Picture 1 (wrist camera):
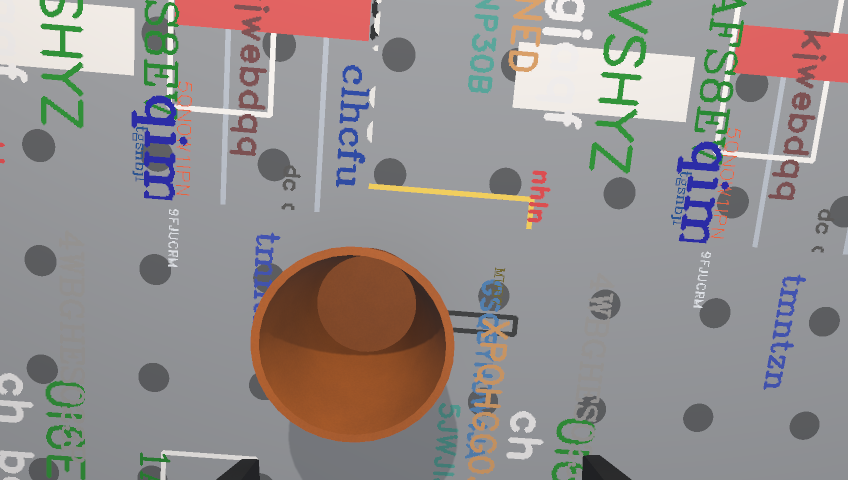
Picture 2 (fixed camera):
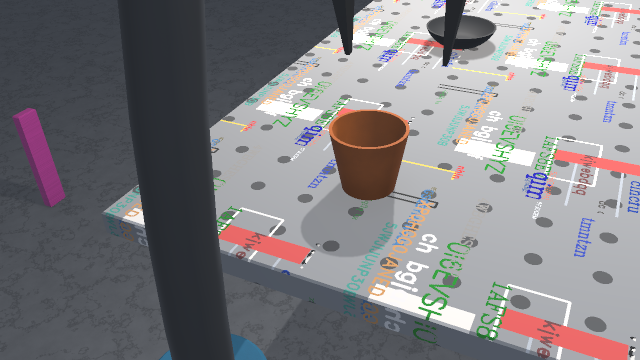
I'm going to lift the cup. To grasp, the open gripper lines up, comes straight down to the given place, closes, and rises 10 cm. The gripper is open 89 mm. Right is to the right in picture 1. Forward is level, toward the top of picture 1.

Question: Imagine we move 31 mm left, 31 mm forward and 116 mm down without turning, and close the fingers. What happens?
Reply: It's held firmly, and lifts cleanly.
